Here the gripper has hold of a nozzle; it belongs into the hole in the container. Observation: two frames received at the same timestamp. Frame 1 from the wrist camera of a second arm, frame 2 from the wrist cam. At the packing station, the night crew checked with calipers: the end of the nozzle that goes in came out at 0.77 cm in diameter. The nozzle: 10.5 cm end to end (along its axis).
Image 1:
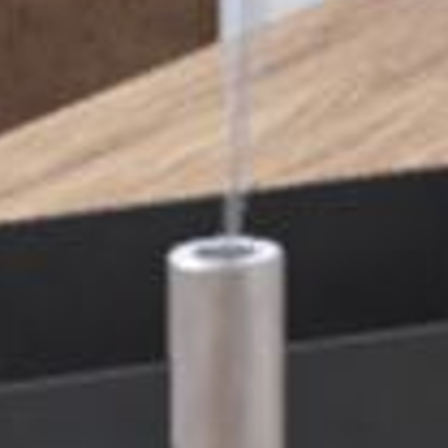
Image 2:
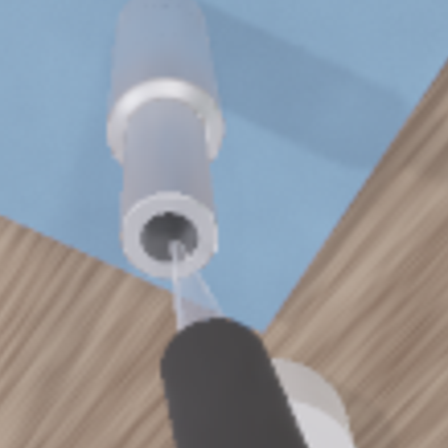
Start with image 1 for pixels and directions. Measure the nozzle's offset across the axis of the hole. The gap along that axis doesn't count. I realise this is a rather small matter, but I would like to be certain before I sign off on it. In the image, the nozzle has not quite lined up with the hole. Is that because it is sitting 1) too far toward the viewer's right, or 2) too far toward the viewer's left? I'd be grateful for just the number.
1
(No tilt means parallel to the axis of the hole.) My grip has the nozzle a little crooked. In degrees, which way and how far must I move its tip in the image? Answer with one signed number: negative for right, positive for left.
-4°
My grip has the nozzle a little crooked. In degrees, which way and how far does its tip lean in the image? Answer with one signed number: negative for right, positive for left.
4°
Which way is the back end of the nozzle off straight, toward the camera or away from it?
Away from the camera, by 8°.
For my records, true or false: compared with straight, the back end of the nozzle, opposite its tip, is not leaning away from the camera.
False
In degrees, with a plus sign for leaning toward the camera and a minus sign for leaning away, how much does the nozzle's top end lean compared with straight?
-8°
